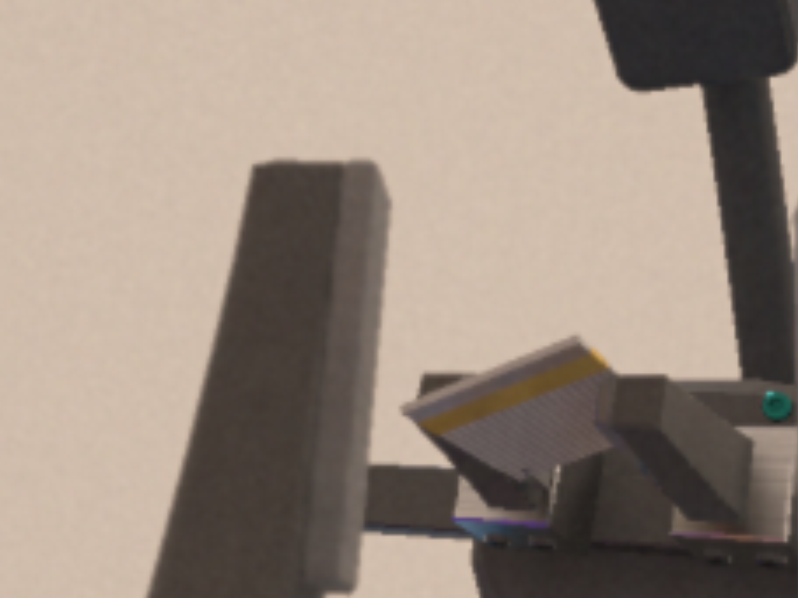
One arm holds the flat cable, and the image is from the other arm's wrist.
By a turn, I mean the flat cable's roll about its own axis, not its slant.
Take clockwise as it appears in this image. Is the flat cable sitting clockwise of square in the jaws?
No
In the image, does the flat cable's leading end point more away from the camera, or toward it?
Toward
